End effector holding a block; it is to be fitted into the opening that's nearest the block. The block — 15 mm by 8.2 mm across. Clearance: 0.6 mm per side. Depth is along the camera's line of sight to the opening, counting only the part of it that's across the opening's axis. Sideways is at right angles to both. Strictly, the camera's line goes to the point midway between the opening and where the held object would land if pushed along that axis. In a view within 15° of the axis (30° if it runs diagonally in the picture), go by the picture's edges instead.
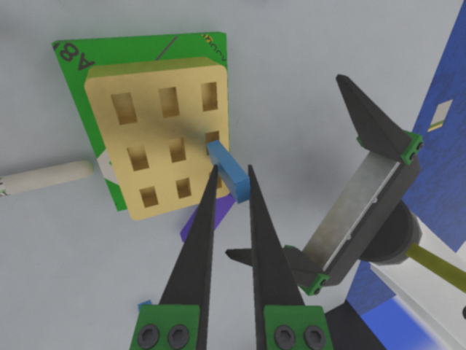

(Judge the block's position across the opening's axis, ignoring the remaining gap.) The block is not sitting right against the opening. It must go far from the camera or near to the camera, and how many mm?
Near to the camera, by 4.3 mm.

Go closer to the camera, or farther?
Closer.

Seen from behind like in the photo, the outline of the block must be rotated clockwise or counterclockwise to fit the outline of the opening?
clockwise

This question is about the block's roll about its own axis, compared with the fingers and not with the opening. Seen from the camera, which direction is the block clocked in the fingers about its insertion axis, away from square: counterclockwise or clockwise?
counterclockwise

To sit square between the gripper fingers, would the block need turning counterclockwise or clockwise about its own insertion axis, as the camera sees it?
Clockwise
